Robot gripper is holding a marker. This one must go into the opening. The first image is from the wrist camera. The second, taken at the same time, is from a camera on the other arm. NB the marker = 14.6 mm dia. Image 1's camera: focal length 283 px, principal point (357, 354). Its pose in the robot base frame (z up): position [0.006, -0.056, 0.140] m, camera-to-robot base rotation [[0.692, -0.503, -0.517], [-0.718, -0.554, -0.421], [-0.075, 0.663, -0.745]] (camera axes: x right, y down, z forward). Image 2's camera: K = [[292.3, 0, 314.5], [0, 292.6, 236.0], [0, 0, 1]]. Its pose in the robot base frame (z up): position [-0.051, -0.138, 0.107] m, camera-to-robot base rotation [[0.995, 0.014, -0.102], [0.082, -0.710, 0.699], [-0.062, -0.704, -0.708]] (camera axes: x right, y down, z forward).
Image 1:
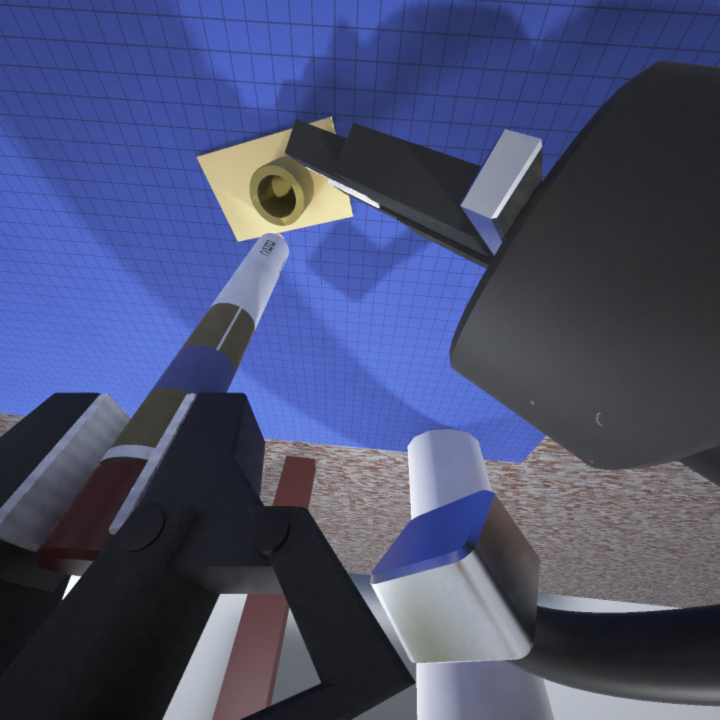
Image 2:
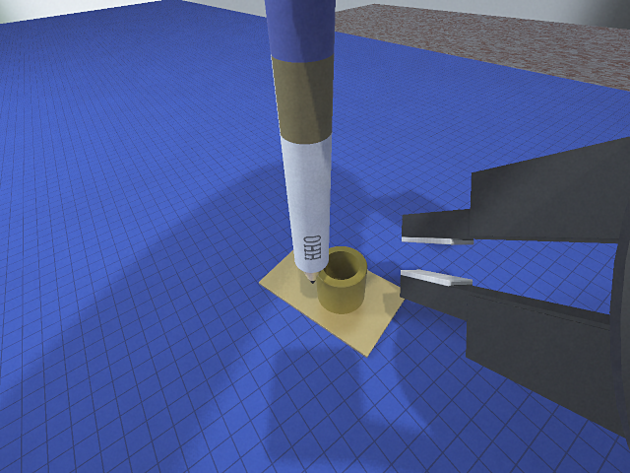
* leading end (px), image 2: (312, 282)
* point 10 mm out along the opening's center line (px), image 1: (270, 202)
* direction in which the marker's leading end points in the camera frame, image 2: [0.02, 0.66, 0.75]
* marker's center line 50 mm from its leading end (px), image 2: (309, 204)
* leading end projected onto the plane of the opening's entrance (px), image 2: (312, 282)
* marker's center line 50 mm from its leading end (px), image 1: (255, 280)
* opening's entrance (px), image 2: (340, 264)
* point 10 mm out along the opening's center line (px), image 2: (340, 251)
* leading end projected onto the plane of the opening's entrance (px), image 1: (281, 234)
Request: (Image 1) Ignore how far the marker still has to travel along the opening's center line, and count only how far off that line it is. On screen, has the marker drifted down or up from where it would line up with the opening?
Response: Down
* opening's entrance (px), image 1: (276, 197)
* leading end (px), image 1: (281, 234)
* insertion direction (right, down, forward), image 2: [0.06, 0.70, 0.71]
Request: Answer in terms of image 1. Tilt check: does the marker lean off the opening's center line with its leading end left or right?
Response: left
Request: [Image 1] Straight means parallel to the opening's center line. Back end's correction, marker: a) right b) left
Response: b
